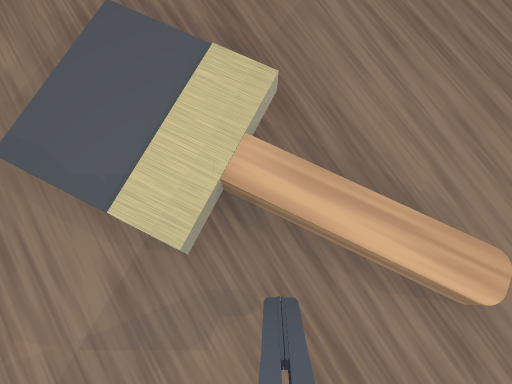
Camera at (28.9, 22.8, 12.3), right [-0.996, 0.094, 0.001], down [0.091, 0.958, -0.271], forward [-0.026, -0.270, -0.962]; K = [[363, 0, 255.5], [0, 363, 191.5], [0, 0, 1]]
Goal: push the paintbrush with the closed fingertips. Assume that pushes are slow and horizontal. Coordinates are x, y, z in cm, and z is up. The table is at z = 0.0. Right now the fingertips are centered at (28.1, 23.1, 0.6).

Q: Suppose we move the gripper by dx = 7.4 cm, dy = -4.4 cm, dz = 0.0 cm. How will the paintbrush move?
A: It slides, and turns clockwise by about 35° (seen from above).

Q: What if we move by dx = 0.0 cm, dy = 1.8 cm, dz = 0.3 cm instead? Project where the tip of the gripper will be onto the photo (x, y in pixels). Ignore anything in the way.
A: (287, 366)

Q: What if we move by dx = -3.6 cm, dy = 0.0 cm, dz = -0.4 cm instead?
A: (392, 290)

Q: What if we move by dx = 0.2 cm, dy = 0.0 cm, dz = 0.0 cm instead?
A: (274, 302)
